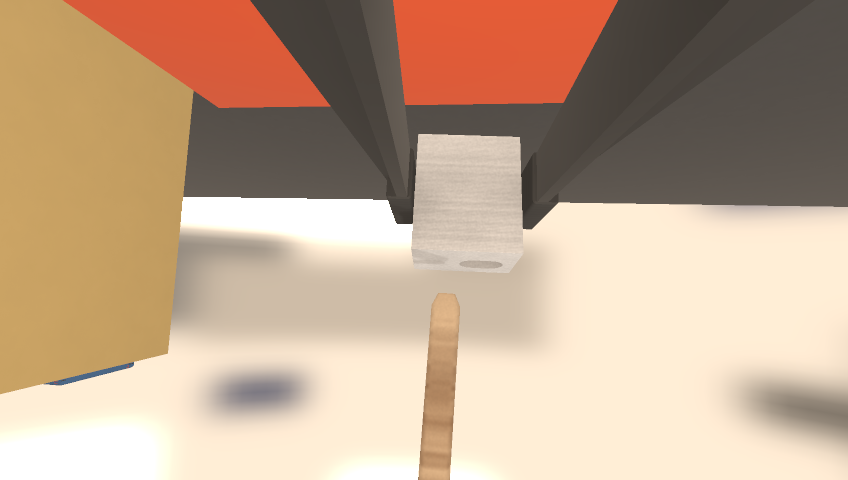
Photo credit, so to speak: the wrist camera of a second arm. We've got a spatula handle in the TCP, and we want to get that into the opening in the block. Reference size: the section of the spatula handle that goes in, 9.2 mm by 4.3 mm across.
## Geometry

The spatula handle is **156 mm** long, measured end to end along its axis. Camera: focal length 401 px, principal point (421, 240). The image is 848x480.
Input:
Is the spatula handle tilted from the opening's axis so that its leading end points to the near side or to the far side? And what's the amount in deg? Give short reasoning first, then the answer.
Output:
Leading end at (446, 293)
50 mm back along its center line: (434, 465)
If it were straight, that would be at (441, 469)
The difference has a component of 3.1 px to the far side
At about 0.77 px/mm, that's 3.1 / 0.77 = 4.0 mm
Its back end leans asin(4.0 / 50) = 5° that way, so its leading end points to the near side
So: 5° to the near side

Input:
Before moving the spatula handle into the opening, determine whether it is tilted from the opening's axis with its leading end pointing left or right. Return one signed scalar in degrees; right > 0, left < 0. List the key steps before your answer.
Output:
Leading end at (446, 293)
50 mm back along its center line: (434, 465)
If it were straight, that would be at (441, 469)
The difference has a component of 7.0 px left
At about 3.5 px/mm, that's 7.0 / 3.5 = 2.0 mm
Its back end leans asin(2.0 / 50) = 2° that way, so its leading end points right
So: 2

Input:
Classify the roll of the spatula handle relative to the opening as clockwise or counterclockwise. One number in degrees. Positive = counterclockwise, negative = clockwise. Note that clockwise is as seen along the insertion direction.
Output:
2
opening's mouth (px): (480, 264)
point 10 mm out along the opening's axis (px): (480, 294)
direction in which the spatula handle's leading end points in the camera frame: [0.08, -0.97, 0.24]
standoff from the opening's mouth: 10.1 mm
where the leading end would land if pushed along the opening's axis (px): (447, 263)
